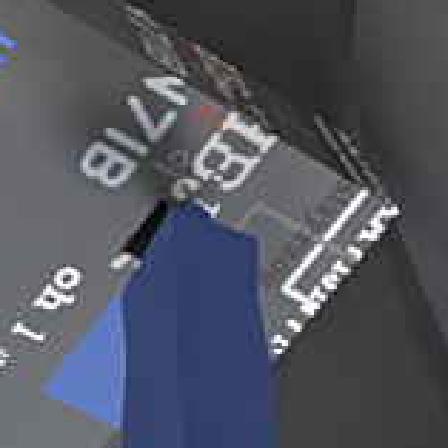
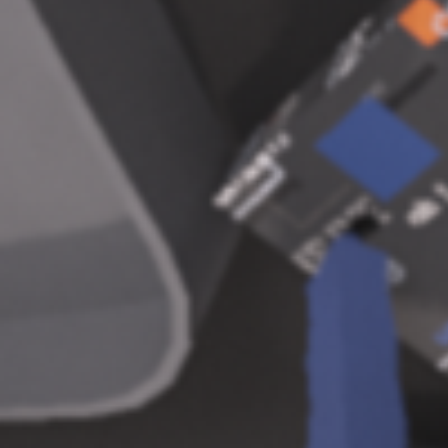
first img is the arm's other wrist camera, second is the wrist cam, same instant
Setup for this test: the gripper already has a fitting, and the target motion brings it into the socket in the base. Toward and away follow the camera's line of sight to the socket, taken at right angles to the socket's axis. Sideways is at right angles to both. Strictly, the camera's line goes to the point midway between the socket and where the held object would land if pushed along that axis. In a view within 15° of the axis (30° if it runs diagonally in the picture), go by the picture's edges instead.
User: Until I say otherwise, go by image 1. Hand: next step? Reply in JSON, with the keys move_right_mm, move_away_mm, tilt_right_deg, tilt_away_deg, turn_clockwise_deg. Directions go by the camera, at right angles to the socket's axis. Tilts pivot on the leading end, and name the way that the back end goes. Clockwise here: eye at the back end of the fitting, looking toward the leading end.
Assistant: {"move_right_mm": -3.0, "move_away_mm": 1.0, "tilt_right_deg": 14, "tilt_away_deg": 2, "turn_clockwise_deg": 14}
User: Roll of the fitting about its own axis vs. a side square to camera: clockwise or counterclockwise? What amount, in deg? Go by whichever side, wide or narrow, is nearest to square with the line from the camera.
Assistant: 28° clockwise
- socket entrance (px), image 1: (155, 233)
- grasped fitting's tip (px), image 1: (185, 210)
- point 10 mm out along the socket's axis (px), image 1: (188, 304)
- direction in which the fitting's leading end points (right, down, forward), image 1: [-0.01, -0.43, 0.90]
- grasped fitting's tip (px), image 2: (345, 238)
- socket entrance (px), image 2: (362, 227)
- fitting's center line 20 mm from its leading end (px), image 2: (350, 334)
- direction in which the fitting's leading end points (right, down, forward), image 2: [-0.01, -0.43, 0.90]
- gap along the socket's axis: 0.4 mm
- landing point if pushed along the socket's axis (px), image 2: (345, 236)
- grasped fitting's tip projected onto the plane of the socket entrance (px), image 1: (183, 208)
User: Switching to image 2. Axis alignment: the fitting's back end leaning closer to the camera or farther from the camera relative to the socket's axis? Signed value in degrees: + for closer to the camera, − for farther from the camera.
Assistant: 6
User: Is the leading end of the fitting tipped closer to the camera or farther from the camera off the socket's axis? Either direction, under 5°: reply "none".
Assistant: farther
